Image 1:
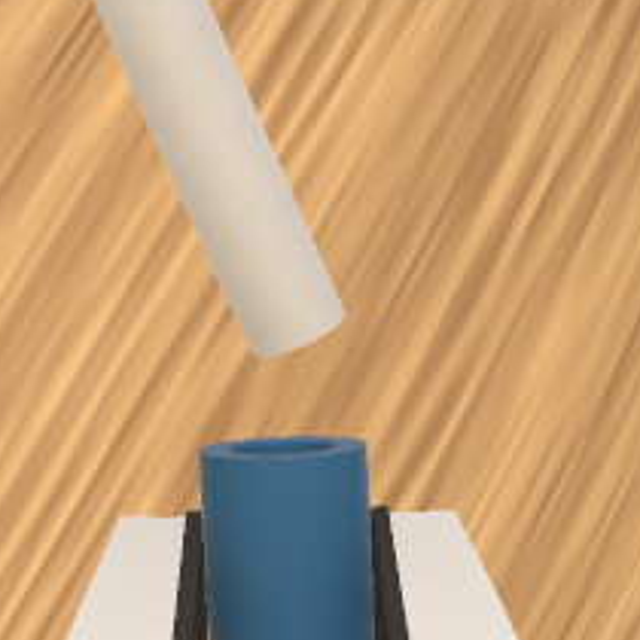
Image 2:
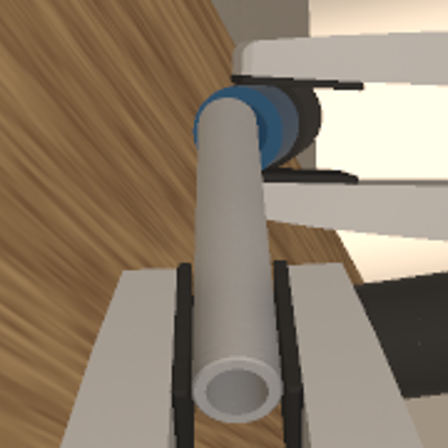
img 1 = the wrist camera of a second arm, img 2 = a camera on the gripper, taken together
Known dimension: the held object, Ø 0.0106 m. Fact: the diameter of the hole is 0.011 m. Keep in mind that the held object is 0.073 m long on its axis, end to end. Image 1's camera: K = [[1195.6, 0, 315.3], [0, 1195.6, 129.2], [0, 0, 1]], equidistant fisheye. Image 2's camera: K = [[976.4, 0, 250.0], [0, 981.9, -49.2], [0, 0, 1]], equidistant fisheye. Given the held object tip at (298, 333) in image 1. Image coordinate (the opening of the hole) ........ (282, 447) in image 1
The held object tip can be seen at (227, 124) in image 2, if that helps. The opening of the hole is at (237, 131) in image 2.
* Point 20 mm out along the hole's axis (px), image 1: (274, 257)
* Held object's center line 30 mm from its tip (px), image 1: (180, 68)
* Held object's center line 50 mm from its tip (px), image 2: (233, 283)
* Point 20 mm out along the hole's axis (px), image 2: (215, 139)
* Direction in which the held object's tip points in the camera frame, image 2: [-0.04, -0.27, 0.96]
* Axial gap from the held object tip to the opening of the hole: 0.0120 m
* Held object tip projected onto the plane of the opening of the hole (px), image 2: (240, 120)
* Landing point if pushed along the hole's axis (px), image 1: (303, 446)
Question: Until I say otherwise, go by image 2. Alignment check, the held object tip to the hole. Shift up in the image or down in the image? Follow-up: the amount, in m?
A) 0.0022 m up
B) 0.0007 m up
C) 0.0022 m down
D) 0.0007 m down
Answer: C
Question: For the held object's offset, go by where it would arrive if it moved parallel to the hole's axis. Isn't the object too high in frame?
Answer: Yes
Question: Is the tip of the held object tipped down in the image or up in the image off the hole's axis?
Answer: Up
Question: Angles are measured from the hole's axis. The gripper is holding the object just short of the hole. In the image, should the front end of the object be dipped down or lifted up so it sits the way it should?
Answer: down
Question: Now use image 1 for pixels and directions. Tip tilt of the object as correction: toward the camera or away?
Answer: As correction, the tip should be tilted 14.1° toward the camera.
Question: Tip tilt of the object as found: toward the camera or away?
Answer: As found, the tip is tilted 14.1° away from the camera.
